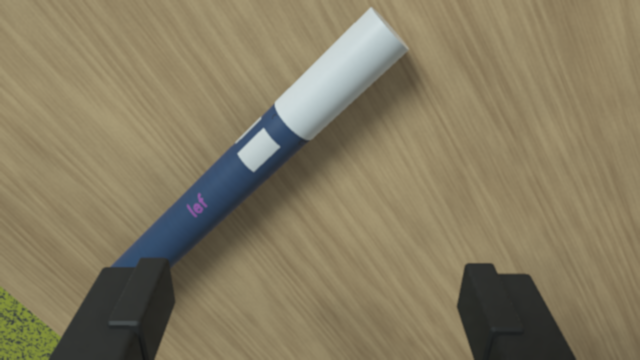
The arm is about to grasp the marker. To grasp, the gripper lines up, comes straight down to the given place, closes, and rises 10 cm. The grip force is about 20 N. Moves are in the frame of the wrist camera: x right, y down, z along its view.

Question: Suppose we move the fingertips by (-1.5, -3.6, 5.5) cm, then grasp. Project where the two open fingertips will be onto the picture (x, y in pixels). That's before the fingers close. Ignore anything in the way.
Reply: (176, 135) and (367, 138)

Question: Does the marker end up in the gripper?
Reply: Yes.
